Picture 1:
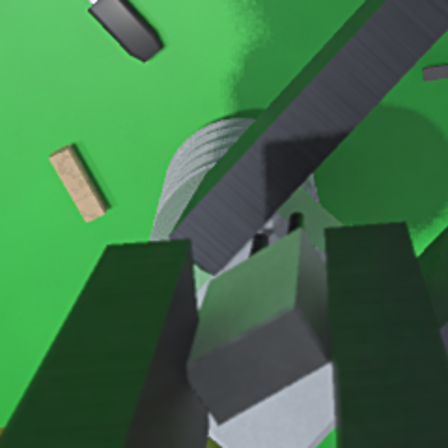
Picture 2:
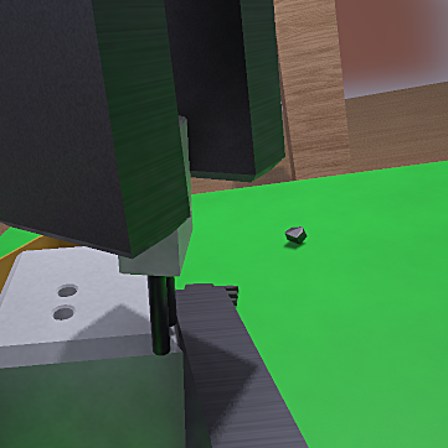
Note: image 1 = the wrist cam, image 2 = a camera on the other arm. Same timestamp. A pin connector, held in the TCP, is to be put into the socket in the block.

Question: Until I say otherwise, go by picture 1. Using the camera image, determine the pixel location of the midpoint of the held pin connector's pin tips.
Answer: (279,230)
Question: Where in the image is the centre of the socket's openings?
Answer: (306,349)
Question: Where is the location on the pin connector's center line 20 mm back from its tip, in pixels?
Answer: (261,332)
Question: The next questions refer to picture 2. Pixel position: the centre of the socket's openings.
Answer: (65,300)
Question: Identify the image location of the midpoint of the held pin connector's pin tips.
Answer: (165,335)
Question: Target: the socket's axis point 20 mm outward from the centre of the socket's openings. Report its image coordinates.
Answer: (49,157)
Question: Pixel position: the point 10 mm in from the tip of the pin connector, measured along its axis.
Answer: (160,255)
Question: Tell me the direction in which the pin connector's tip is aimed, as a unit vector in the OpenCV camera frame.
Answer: [0.07, 0.97, 0.22]
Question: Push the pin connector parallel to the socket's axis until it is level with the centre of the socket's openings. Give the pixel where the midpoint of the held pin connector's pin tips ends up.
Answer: (165,336)
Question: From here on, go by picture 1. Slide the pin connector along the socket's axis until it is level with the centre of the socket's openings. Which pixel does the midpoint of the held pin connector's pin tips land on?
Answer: (279,229)
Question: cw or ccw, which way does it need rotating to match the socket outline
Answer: ccw
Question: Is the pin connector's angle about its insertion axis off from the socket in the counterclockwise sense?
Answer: No.
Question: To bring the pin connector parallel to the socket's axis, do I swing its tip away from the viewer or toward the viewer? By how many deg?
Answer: away, 2°
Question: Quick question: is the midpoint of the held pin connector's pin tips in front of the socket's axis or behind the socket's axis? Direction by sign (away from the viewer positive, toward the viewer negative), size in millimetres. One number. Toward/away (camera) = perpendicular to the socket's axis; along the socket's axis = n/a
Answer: -14.6
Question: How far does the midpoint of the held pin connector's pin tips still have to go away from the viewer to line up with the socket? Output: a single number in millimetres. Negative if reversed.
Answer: 14.6
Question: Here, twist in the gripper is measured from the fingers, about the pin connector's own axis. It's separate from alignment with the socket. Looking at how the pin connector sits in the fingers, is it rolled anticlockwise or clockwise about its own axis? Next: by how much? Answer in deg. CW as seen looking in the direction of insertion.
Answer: anticlockwise, 28°
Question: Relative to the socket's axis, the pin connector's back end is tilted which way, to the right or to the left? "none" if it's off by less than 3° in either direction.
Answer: none
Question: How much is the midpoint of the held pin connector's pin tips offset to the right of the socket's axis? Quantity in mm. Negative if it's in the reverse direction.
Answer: -4.7
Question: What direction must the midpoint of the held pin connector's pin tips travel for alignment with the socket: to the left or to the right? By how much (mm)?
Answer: right, 4.7 mm
